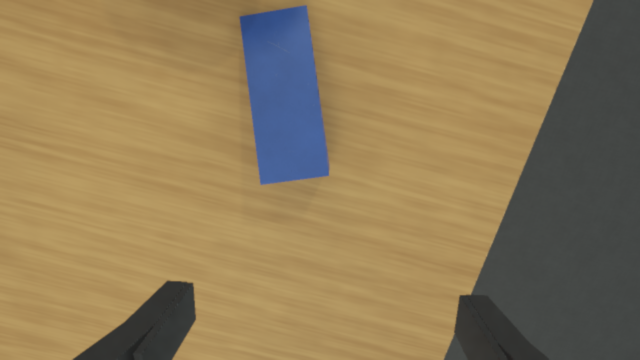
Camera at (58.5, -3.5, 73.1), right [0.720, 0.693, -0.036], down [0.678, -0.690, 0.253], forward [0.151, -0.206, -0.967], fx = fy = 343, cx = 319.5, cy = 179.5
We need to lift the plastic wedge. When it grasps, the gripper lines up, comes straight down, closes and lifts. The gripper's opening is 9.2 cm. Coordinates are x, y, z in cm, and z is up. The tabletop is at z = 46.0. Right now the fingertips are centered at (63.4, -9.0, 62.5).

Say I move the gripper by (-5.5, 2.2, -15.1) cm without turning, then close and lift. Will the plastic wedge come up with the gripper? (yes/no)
yes
